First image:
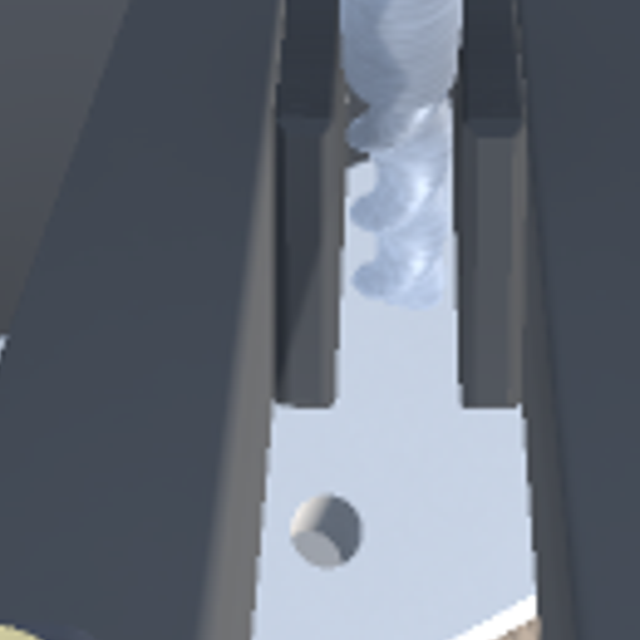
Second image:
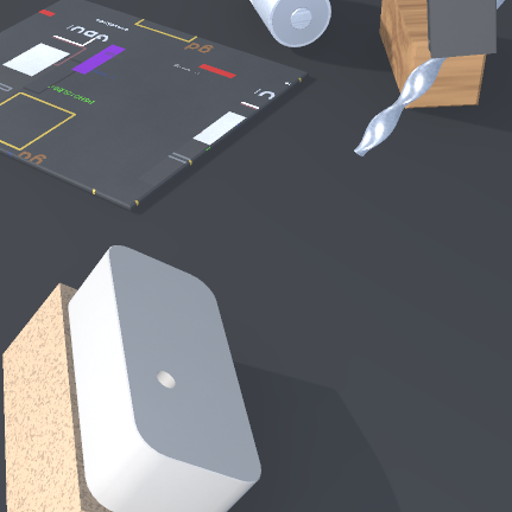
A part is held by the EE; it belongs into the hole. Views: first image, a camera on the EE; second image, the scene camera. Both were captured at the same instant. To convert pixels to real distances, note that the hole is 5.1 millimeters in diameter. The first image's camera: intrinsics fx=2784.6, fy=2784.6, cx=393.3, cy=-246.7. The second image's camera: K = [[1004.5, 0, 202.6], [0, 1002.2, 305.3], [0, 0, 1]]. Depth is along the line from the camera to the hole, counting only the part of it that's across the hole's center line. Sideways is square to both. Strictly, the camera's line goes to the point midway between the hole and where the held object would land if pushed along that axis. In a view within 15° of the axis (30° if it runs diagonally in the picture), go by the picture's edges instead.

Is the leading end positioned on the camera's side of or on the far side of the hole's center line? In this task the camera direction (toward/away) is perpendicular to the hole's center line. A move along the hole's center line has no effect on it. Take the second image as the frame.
far side
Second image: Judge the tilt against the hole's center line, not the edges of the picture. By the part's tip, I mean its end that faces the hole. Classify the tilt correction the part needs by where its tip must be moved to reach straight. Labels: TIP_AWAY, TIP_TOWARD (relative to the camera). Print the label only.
TIP_AWAY
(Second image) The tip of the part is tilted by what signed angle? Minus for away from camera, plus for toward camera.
+7°
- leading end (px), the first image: (398,285)
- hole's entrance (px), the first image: (326,531)
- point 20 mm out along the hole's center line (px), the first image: (355,477)
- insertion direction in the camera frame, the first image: [-0.11, 0.43, 0.90]
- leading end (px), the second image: (359,153)
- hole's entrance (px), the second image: (166,379)
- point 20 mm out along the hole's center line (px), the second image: (216,320)
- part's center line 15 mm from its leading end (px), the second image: (409,93)
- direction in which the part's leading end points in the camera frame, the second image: [-0.59, 0.71, 0.37]
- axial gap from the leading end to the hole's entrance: 68 mm
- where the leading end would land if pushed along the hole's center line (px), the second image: (170,374)
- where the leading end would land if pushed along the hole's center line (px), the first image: (288,527)
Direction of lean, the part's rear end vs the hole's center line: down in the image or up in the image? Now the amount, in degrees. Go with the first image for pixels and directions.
1 degree up
